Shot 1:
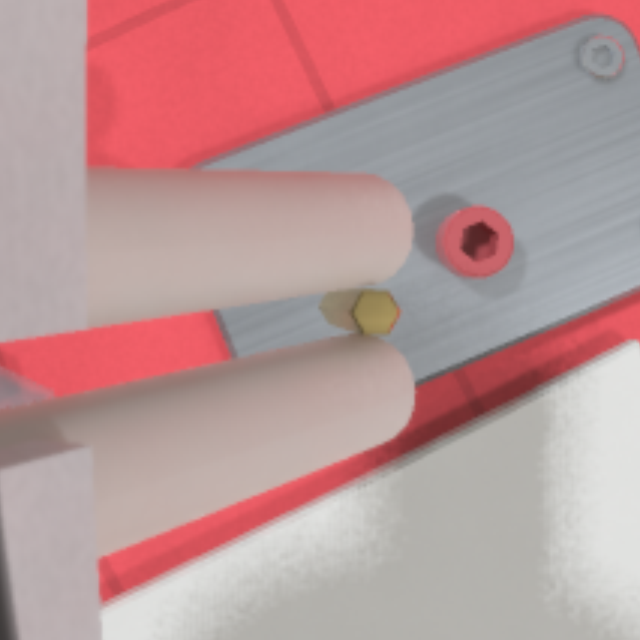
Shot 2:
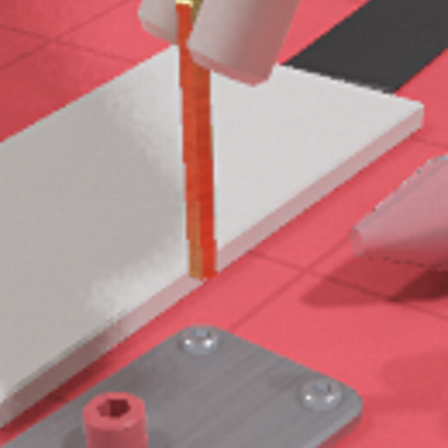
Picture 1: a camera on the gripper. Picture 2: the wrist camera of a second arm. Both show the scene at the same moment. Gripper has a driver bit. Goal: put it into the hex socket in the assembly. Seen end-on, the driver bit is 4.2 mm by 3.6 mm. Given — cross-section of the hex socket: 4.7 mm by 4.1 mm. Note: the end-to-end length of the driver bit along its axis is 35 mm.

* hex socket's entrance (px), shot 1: x=479, y=241
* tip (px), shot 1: x=338, y=306
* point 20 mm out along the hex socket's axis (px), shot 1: x=518, y=235
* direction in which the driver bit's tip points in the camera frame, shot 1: [-0.24, 0.06, 0.97]
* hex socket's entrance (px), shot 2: x=113, y=408
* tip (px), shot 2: x=202, y=273
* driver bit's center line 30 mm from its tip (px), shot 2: x=194, y=42
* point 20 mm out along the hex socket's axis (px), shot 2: x=98, y=269
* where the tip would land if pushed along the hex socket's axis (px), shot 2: x=206, y=344
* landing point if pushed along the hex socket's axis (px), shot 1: x=328, y=305
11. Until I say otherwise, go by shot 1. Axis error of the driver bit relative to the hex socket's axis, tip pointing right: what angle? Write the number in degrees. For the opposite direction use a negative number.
0.9
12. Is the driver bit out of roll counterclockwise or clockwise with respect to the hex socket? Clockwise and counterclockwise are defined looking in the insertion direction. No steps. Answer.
clockwise
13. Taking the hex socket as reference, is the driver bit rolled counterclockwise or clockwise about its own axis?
clockwise
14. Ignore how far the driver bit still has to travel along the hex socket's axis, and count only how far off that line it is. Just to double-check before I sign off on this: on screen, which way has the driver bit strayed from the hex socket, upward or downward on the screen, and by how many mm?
Downward, 7 mm
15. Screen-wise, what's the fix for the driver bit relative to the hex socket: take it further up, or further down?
Take it further up on the screen.
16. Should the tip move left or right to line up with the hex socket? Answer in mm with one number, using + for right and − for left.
17
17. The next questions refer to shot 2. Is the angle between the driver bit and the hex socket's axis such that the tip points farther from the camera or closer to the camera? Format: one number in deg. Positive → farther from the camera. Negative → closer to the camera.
-0.4
